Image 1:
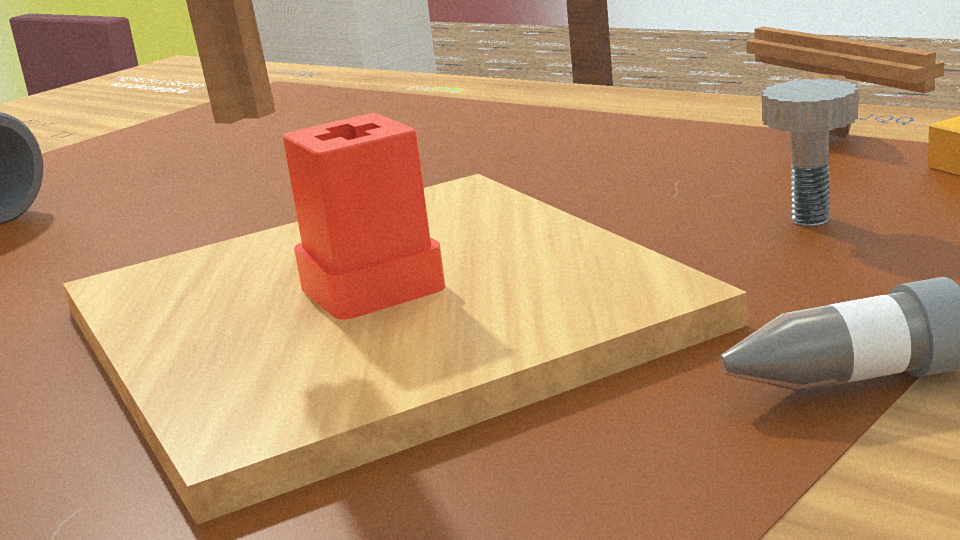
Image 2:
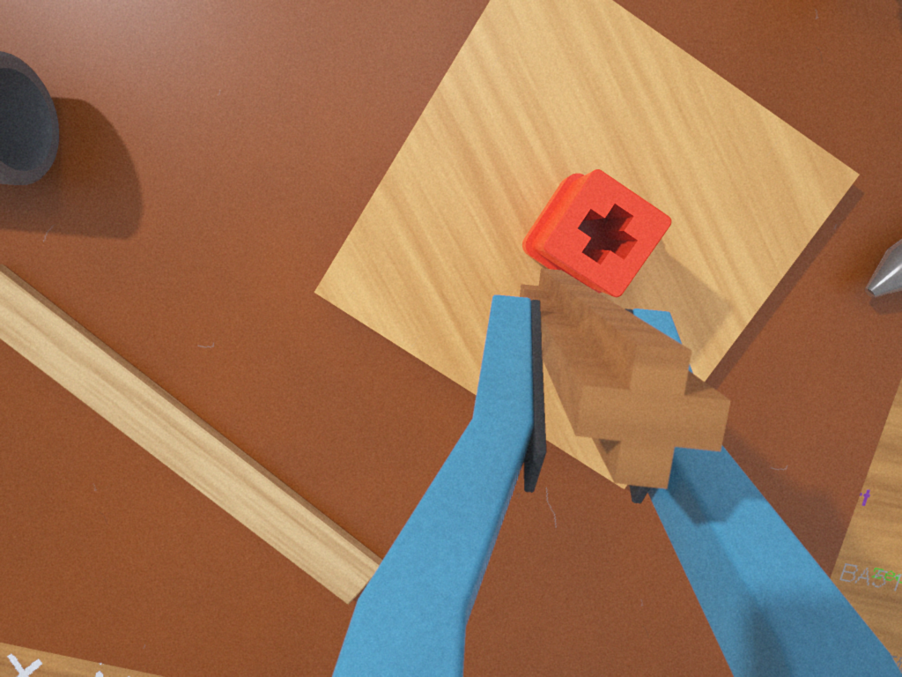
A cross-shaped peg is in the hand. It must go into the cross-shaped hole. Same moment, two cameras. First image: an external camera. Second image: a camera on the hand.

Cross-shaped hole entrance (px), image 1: [347, 131]
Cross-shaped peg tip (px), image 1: [245, 114]
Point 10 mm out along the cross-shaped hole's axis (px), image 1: [341, 89]
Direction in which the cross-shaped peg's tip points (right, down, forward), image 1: [0.14, 0.92, 0.37]
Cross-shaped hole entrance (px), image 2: [607, 234]
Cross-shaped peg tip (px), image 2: [547, 297]
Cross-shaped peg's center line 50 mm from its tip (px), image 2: [581, 336]
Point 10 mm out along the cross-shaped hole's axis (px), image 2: [617, 234]
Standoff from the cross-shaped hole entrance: 7.9 mm
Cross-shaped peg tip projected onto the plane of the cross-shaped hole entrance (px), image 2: [543, 294]
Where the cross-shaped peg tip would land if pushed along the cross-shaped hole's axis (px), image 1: [251, 148]
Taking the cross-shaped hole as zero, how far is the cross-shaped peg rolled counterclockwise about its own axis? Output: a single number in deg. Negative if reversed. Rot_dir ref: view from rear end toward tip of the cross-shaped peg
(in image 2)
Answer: 27
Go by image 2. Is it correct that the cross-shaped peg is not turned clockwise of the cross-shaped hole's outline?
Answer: Yes
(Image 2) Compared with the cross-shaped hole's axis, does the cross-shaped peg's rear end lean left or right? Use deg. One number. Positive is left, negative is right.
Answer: 1
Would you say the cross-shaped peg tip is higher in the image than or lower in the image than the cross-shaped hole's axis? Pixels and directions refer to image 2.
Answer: Lower
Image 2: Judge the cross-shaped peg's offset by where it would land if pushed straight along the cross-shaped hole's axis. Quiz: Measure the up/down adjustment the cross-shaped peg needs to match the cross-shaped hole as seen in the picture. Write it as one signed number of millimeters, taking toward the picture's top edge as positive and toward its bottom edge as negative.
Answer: +15.3 mm
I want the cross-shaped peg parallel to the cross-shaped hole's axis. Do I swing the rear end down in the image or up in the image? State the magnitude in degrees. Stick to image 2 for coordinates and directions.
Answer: Up, 2 deg
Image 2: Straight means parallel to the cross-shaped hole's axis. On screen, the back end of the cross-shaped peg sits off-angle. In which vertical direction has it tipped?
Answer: Down
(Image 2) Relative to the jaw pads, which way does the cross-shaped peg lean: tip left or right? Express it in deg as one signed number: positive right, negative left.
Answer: 1
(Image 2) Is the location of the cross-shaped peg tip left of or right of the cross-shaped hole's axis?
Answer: Left
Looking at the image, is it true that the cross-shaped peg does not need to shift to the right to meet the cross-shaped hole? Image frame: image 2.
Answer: No
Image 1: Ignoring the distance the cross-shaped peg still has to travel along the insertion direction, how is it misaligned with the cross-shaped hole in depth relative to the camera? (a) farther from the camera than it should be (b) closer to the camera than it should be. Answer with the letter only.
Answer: b
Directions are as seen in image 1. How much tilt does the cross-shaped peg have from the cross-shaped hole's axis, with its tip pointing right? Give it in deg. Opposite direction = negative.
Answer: 2
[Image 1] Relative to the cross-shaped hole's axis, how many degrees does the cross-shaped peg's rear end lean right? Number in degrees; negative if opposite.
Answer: -2
